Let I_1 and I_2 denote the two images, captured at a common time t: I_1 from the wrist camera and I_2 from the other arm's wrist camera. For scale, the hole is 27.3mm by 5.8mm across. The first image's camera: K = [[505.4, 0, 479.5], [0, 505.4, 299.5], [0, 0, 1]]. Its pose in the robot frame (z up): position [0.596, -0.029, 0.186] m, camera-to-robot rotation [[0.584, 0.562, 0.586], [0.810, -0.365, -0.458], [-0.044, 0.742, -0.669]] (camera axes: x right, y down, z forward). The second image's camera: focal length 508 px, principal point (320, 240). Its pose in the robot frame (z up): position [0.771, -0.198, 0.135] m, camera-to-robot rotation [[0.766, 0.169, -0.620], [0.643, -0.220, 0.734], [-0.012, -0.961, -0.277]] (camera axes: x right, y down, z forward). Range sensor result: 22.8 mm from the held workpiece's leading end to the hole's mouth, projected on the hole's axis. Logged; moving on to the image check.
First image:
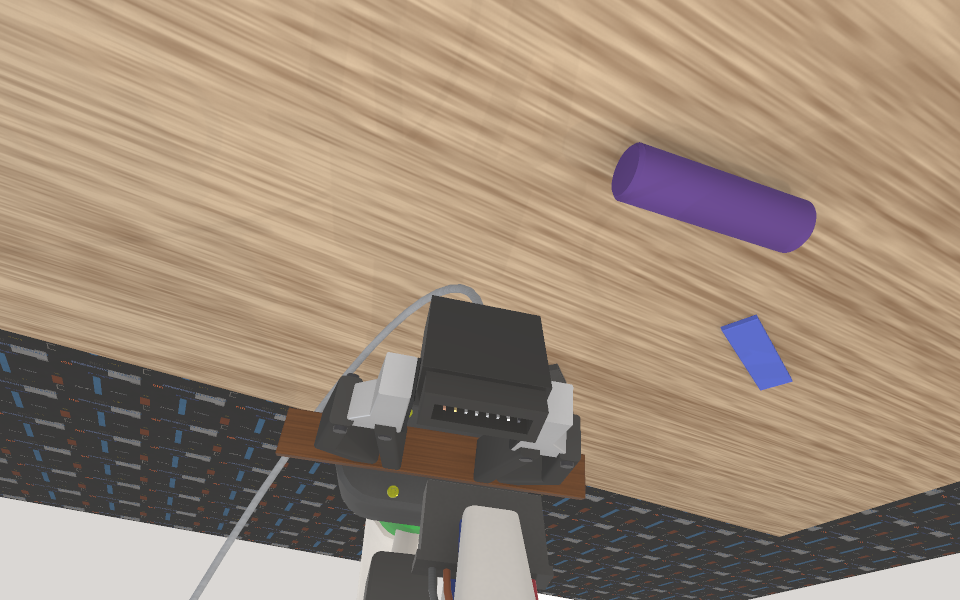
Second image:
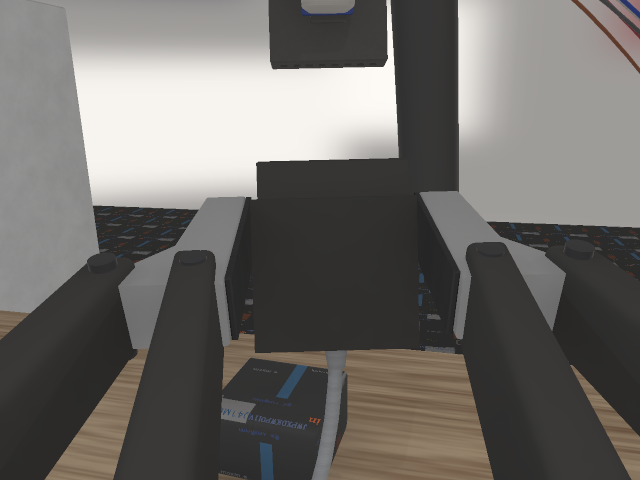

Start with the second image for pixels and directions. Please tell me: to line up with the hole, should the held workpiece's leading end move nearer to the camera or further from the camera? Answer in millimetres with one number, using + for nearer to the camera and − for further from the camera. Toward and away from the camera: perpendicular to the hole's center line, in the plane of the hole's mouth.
0.0

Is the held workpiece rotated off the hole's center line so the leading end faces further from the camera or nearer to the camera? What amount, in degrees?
0 degrees
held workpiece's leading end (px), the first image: (482, 493)
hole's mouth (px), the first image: (482, 419)
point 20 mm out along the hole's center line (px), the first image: (482, 483)
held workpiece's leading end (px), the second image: (328, 65)
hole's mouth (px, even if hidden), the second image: (331, 162)
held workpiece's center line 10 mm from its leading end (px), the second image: (327, 21)
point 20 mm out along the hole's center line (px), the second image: (329, 76)
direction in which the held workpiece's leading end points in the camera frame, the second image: [0.03, 1.00, 0.04]
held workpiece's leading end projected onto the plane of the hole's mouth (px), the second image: (331, 162)
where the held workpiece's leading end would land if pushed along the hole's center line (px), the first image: (482, 419)

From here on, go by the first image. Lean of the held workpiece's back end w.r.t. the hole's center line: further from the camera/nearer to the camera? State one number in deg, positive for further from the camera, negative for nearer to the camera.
0

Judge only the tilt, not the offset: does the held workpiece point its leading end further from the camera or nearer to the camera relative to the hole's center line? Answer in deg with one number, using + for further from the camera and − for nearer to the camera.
0
